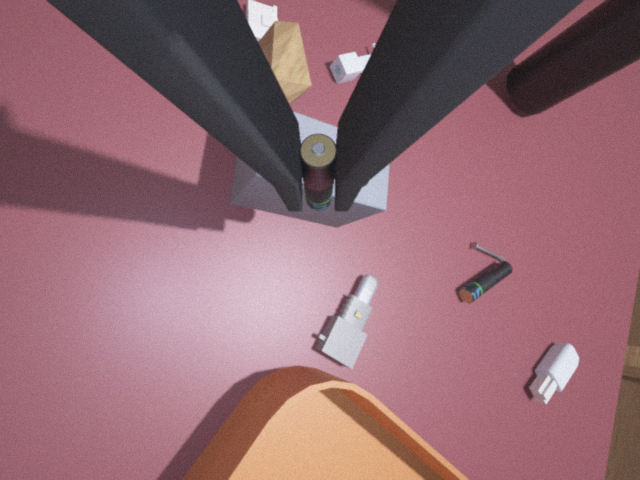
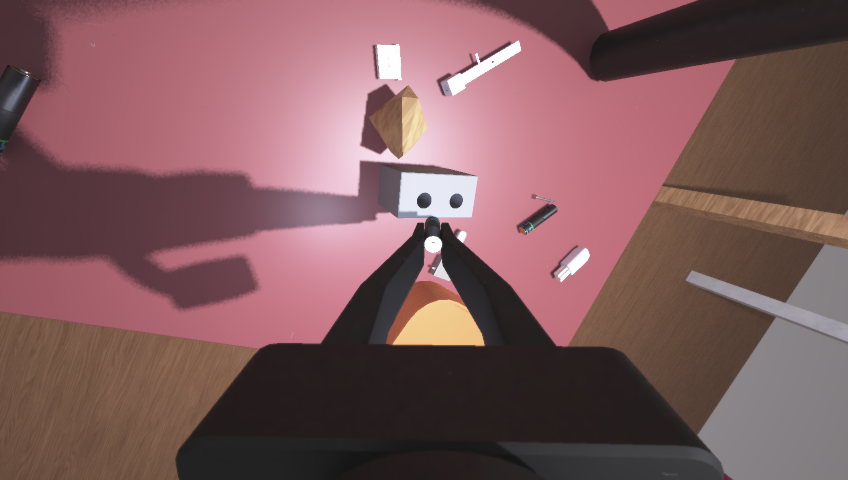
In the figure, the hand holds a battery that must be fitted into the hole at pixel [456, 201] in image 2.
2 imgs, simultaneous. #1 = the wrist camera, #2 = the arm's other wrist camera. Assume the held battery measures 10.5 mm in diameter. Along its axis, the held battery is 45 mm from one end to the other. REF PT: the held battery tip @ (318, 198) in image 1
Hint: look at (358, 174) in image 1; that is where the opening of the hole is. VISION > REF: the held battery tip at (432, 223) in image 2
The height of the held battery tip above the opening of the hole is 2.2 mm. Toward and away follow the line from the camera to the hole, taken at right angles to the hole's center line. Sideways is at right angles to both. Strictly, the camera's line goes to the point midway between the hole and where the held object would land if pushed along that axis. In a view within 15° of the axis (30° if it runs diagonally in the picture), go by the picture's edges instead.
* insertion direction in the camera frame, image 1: [-0.44, 0.14, 0.89]
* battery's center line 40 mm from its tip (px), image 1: (318, 156)
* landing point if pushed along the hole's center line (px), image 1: (316, 199)
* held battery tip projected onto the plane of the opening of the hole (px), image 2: (431, 222)
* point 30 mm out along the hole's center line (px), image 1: (403, 149)
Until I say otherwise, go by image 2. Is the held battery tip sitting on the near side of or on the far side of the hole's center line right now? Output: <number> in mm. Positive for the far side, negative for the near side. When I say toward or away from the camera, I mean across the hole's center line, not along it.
-10.7
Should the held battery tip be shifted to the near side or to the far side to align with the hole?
far side
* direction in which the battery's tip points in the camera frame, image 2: [0.03, -0.32, 0.95]
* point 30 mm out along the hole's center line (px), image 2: (480, 211)
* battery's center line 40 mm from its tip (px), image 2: (433, 242)
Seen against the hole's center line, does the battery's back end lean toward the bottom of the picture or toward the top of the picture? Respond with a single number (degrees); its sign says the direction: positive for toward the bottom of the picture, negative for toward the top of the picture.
11.2
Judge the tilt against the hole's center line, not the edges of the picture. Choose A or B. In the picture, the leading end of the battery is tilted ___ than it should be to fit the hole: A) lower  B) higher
B
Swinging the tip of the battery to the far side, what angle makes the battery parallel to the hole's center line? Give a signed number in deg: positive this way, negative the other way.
-23.6
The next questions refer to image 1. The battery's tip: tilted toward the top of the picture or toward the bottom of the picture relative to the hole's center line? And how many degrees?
down, 15.2°
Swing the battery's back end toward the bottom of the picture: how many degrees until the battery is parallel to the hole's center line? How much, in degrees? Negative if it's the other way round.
15.2
